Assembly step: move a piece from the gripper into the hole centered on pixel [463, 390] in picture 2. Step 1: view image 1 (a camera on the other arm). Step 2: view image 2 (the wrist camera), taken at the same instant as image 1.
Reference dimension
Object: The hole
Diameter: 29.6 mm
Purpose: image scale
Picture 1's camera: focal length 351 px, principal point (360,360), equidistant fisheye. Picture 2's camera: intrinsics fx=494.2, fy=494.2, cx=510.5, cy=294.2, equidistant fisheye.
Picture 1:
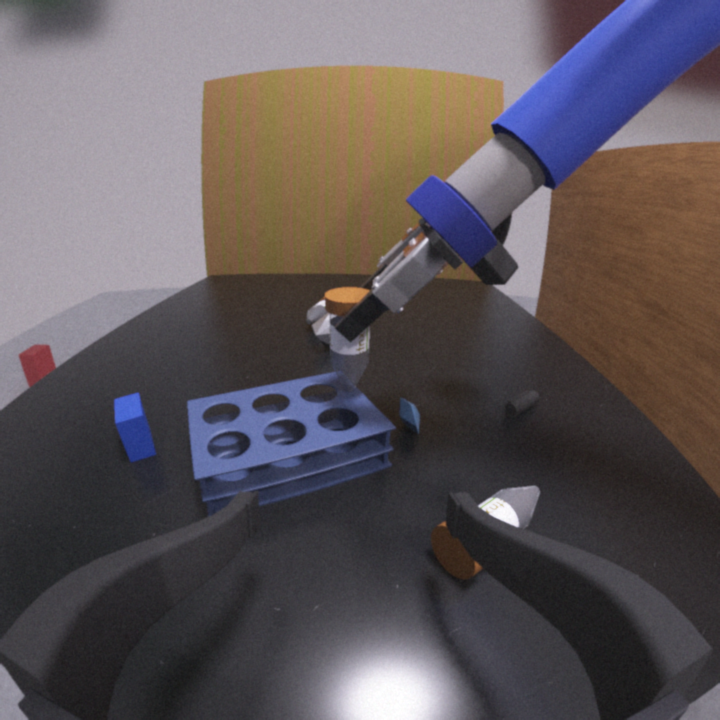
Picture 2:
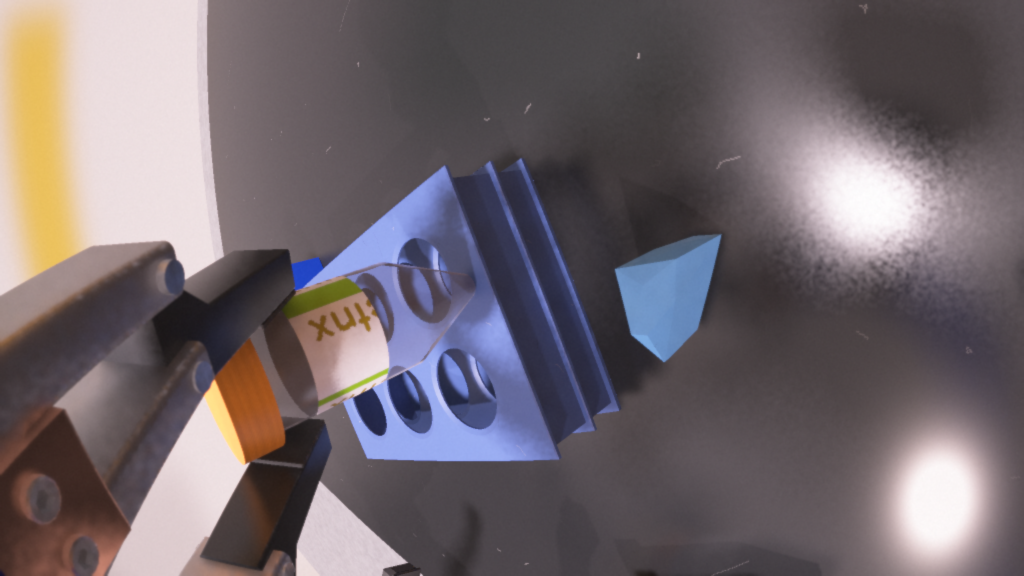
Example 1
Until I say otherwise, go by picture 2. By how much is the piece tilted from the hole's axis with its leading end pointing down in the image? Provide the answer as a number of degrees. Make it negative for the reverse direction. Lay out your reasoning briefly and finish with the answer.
Leading end at (467,285)
50 mm back along its center line: (317,347)
If it were straight, that would be at (315,336)
The difference has a component of 10.0 px down in the image
At about 4.17 px/mm, that's 10.0 / 4.17 = 2.4 mm
Its tail end leans asin(2.4 / 50) = 3° that way, so its leading end points up in the image
=> -3

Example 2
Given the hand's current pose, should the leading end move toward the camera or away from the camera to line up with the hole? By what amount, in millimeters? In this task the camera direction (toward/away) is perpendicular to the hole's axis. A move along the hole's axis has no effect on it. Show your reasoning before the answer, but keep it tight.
Picture 2: leading end at (467,285), hole at (463,390)
Picture 1: leading end at (349,389), hole at (338,417)
Let g be the gap along the axis, d the offset away from picture 2's camera, and s the offset downward in picture 2
s ≈ -29.8 mm
In picture 2 it looks -15.1 mm out along the axis: 0.82 g + 0.57 d + 0.06 s = -15.1
In picture 1 it looks 9.2 mm across the axis (right is positive): -0.9 d + 0.44 s = 9.2
Solving: g = 1.0 mm, d = -24.8 mm
=> away, 24.8 mm

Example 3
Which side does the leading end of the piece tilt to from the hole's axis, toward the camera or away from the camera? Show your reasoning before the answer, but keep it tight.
If it were straight, the piece would be seen about 50° from end-on
It's seen about 52° from end-on
Its tail end leans 52 - 50 = 2° away from the camera, so its leading end points toward the camera
=> toward

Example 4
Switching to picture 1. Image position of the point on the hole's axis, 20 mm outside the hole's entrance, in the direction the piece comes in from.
(337,393)

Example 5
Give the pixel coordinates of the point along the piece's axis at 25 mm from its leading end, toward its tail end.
(349,361)

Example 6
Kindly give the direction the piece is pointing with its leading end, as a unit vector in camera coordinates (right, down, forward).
[-0.02, 0.88, 0.48]

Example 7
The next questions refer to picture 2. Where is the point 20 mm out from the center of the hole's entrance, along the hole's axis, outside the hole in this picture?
(416,414)

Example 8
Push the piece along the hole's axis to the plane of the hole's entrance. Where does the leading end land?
(470,284)

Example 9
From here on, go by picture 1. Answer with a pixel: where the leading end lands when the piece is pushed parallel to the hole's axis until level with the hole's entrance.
(349,390)
